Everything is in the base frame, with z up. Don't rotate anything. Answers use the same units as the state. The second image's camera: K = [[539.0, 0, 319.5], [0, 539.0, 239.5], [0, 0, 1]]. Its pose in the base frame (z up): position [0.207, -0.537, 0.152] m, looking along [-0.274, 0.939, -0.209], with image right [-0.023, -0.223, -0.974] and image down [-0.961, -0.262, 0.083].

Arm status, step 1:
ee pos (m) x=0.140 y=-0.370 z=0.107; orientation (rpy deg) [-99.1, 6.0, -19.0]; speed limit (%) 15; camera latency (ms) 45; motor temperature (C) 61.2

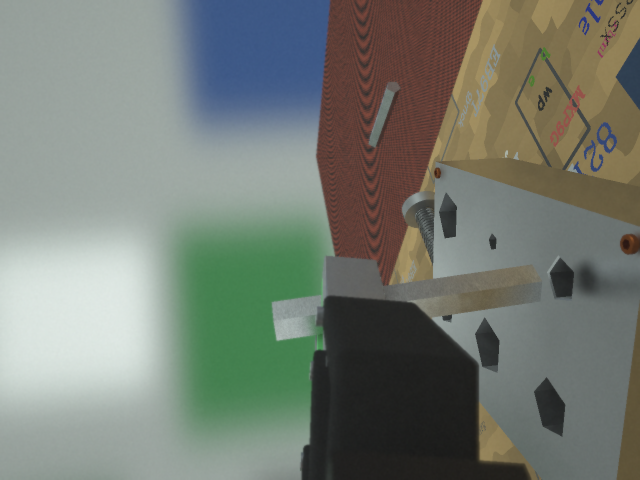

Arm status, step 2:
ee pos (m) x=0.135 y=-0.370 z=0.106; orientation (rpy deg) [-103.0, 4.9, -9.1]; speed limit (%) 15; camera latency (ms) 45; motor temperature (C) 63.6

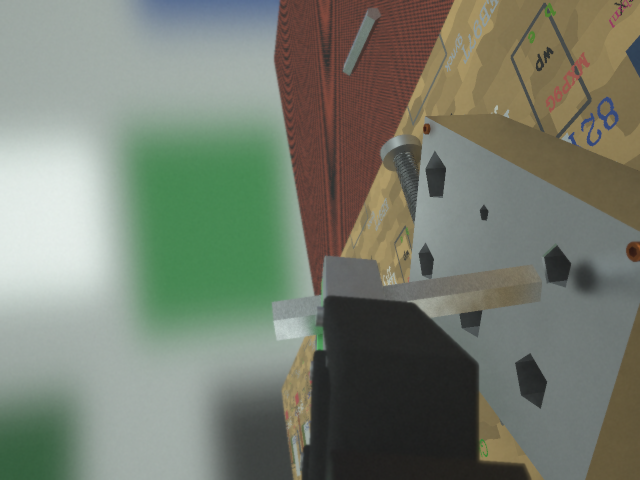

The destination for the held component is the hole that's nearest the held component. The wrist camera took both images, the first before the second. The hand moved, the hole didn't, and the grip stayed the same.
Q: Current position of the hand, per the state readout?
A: x=0.135 y=-0.370 z=0.106
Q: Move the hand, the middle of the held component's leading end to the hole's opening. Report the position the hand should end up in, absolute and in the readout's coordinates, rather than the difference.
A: x=0.139 y=-0.367 z=0.096
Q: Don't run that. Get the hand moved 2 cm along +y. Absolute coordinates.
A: x=0.135 y=-0.350 z=0.106
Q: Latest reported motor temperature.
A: 63.6 C
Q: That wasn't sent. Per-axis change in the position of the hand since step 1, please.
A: x=-0.005 y=0.000 z=-0.001
